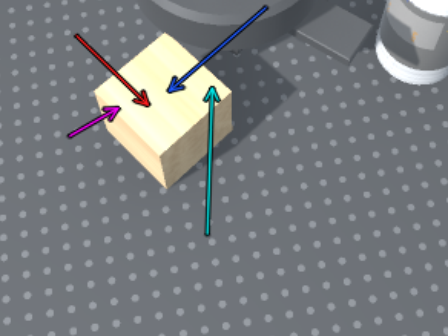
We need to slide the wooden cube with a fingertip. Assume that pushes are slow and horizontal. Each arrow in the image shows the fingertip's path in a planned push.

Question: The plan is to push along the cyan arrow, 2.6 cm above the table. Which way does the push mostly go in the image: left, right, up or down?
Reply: up

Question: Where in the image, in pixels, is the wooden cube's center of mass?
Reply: (166, 111)

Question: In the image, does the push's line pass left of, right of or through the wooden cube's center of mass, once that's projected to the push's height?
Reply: Right of it

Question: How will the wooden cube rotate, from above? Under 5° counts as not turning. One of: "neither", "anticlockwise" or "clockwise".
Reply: anticlockwise
